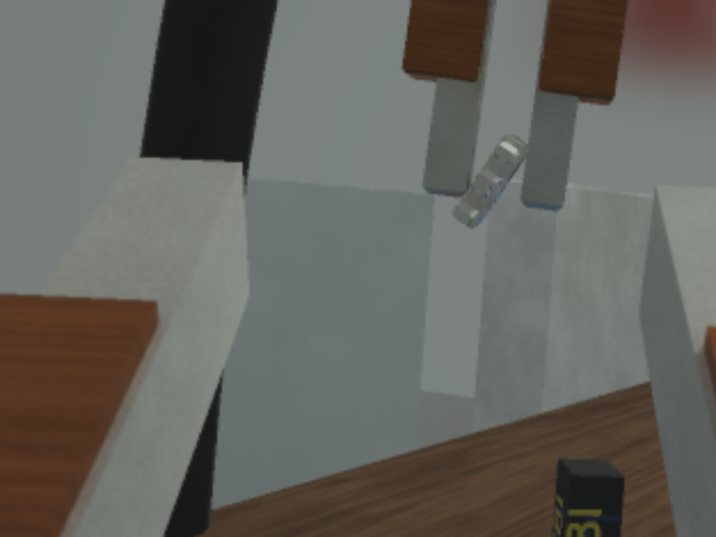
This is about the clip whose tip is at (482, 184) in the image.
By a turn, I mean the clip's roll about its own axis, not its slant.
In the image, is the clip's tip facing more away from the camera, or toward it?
toward
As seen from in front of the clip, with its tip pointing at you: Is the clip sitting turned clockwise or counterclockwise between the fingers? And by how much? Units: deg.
clockwise, 26°
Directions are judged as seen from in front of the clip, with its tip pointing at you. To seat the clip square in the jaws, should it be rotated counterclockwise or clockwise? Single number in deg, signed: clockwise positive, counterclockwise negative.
-26
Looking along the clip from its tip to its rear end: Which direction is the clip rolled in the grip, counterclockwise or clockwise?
clockwise
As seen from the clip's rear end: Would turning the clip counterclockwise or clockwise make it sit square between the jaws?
clockwise
